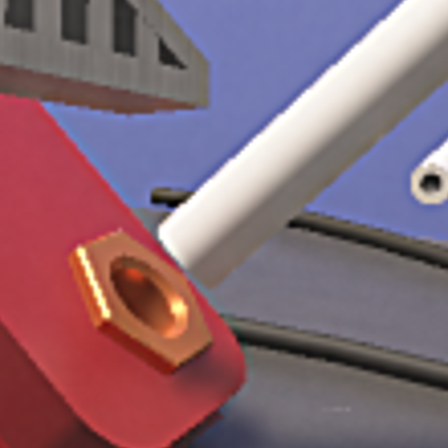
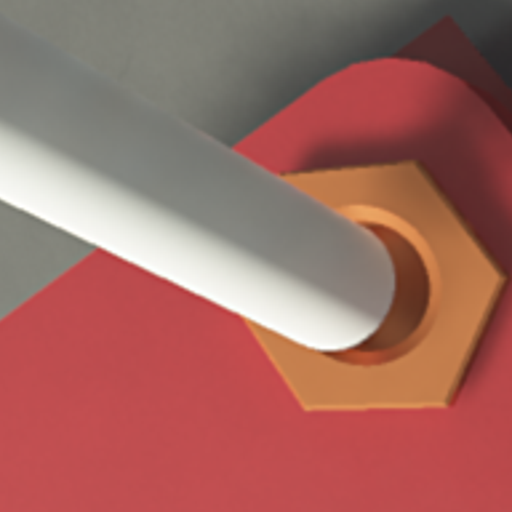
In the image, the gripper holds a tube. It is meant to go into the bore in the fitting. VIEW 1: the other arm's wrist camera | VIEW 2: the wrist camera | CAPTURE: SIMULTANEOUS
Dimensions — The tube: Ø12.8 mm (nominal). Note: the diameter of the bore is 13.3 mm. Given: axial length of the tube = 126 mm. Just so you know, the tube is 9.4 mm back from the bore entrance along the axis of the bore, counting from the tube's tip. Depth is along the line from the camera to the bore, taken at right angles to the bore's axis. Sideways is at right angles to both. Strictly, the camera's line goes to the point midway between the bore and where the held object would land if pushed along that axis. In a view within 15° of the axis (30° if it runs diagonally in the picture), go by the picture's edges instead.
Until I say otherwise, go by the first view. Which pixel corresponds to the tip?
(186, 258)
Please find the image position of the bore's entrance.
(148, 295)
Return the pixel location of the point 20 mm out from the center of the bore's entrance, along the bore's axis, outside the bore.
(231, 215)
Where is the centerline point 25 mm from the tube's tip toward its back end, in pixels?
(306, 149)
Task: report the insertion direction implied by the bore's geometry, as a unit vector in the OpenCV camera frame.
[-0.63, 0.60, 0.49]
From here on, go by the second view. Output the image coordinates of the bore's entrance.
(359, 285)
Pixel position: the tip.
(331, 284)
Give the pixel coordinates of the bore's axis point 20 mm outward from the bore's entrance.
(296, 280)
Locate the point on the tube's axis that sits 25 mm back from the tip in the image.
(201, 214)
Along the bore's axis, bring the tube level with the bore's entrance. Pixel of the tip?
(358, 286)
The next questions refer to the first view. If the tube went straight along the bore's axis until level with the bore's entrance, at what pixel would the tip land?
(148, 294)
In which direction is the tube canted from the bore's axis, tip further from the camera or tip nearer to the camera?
nearer
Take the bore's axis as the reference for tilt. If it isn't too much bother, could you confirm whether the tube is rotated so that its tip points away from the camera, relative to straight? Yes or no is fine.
No
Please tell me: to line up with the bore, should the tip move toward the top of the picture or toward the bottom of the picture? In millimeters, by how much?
0 mm
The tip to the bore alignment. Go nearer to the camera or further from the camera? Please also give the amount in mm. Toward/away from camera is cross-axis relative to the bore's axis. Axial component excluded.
0 mm
